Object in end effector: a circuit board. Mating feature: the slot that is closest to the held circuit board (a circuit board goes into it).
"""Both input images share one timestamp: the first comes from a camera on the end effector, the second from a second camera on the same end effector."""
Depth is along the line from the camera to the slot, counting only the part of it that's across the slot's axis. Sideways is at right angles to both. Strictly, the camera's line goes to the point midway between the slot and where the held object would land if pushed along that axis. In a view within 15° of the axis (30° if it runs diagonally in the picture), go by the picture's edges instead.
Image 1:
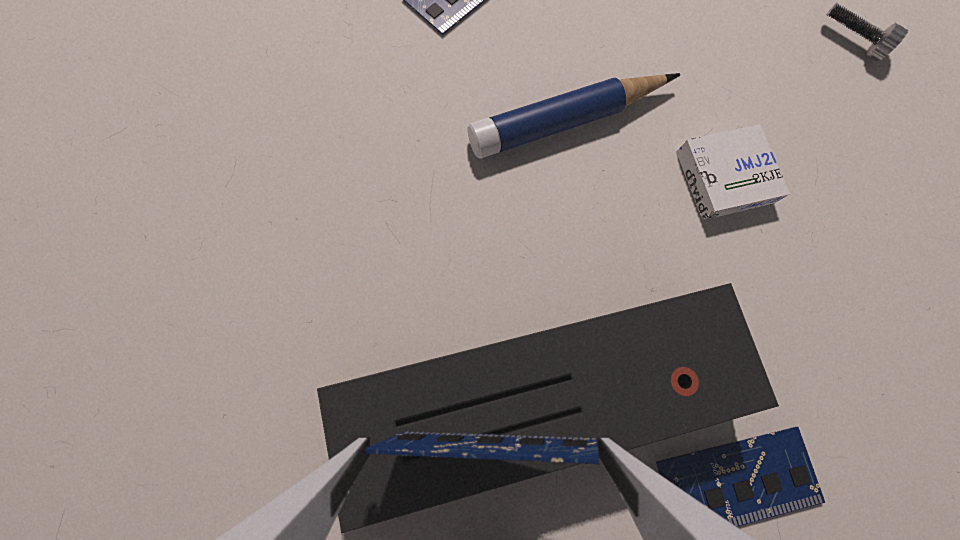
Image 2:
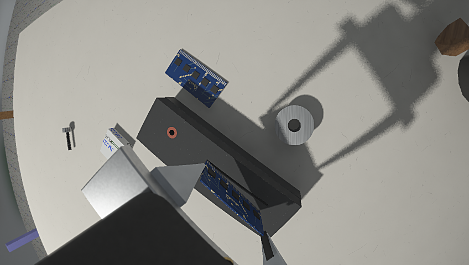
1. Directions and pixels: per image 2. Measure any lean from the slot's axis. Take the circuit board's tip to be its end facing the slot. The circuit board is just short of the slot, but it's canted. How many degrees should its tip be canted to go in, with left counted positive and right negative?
-16°
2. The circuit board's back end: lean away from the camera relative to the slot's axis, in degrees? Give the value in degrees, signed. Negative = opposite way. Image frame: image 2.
1
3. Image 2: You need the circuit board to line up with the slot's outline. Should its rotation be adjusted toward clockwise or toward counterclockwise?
It should be adjusted toward counterclockwise.
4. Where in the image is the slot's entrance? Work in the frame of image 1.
(494, 434)
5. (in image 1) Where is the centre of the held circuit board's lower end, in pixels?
(496, 436)
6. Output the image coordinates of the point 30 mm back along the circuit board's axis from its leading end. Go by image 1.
(478, 453)
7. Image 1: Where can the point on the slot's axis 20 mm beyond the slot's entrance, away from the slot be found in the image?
(498, 438)
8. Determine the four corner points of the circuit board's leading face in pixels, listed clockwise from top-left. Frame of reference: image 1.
(407, 431), (592, 437), (592, 442), (407, 436)
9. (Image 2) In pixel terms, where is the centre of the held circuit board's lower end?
(234, 188)
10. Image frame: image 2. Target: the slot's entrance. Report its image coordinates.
(237, 183)
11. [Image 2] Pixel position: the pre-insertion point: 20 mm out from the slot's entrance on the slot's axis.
(231, 192)
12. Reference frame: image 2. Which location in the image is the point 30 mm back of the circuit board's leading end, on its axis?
(234, 208)
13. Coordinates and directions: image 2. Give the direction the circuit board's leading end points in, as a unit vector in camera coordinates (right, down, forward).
[0.00, -0.27, 0.96]
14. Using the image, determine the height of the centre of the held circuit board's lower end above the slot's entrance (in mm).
10.7 mm
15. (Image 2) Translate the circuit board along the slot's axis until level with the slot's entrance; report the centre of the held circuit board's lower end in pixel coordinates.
(237, 183)
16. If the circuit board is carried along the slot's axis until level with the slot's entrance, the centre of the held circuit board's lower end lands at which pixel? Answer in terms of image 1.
(494, 434)
